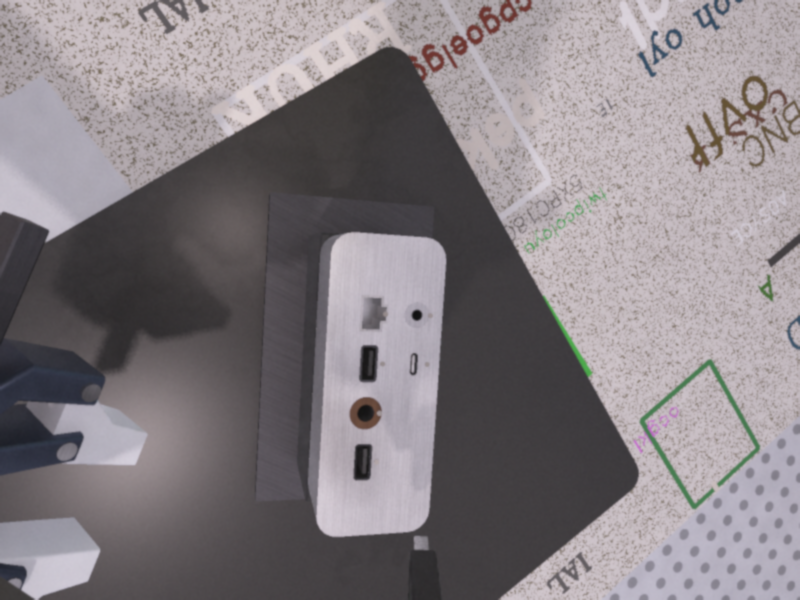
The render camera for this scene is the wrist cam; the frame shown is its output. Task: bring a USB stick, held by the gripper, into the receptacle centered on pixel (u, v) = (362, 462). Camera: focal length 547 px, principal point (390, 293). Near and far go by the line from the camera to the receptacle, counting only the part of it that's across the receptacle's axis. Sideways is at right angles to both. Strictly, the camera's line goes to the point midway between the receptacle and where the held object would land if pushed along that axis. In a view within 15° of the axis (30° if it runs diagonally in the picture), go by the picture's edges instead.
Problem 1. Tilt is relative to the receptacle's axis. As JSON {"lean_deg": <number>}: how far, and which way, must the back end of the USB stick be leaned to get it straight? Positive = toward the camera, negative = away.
{"lean_deg": -7}
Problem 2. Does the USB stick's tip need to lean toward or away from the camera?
It needs to lean toward the camera.
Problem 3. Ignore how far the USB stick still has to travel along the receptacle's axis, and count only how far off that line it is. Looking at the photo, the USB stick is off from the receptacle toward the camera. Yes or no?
No
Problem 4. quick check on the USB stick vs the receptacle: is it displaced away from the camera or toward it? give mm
away from the camera, 23 mm
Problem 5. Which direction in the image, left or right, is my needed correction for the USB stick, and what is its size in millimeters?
Left, 2 mm
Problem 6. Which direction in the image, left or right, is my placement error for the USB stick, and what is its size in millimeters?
Right, 2 mm
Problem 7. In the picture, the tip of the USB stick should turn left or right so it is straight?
left
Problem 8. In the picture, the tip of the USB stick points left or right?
right
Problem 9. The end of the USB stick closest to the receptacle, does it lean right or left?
It leans right.
